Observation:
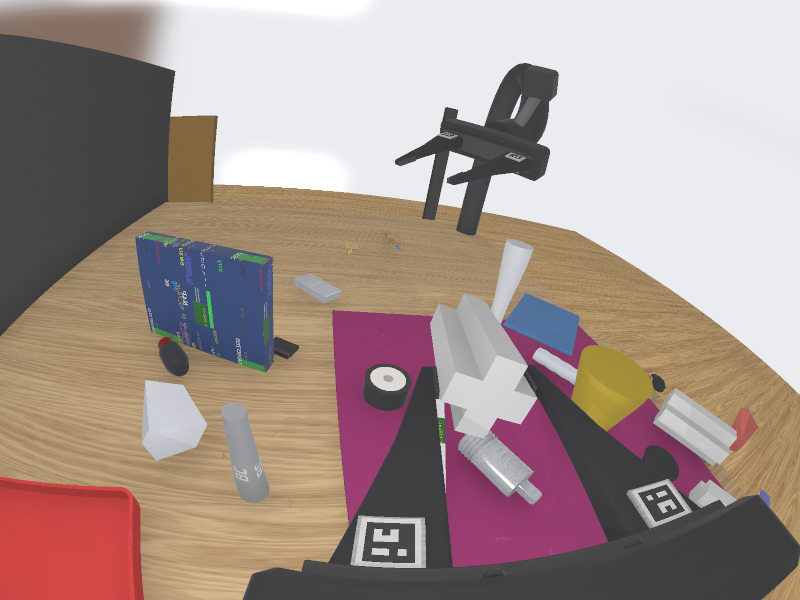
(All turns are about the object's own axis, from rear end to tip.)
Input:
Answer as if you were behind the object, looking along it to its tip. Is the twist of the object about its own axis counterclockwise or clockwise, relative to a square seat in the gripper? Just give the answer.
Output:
clockwise
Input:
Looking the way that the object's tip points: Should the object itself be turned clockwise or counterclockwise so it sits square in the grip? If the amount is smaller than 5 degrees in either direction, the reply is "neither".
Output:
counterclockwise
